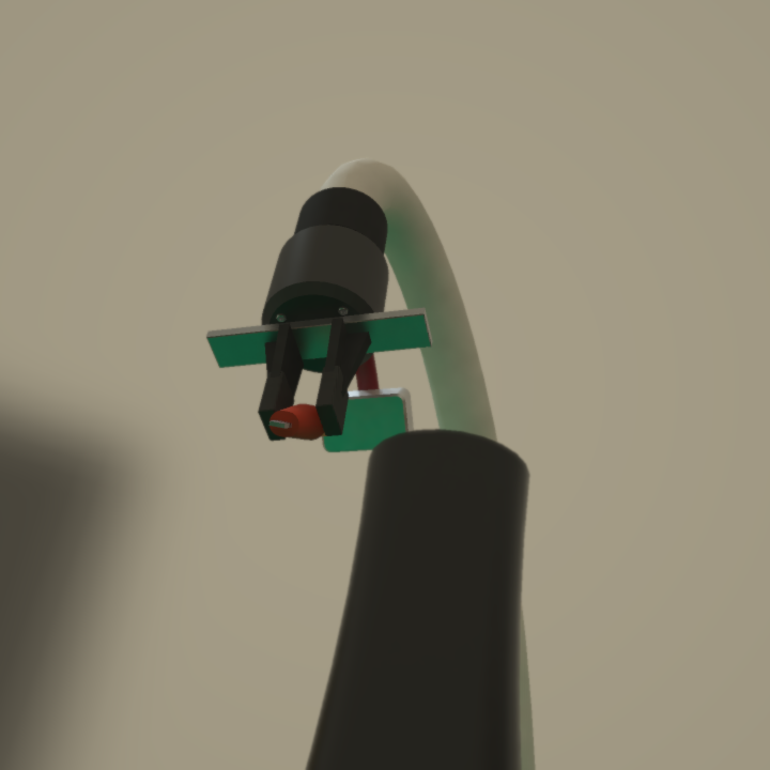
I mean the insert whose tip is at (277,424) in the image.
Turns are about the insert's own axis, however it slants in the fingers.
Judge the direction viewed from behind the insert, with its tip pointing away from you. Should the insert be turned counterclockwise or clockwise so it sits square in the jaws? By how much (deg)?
clockwise, 14.9 deg

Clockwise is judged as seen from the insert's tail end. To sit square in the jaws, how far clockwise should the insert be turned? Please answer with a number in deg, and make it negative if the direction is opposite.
14.9
